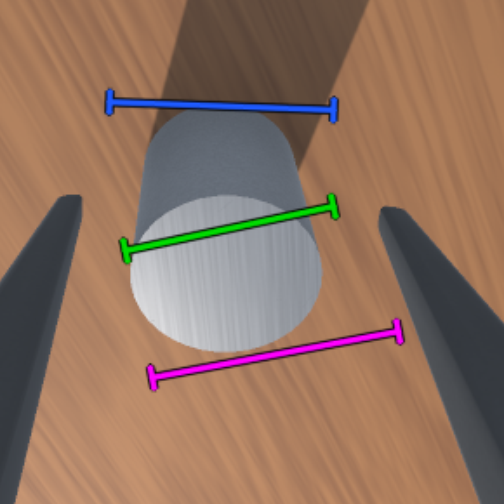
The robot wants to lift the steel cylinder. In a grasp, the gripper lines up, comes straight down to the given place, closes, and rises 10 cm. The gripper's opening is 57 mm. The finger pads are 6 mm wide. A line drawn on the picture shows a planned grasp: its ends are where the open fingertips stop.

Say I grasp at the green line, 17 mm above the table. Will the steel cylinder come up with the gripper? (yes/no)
yes
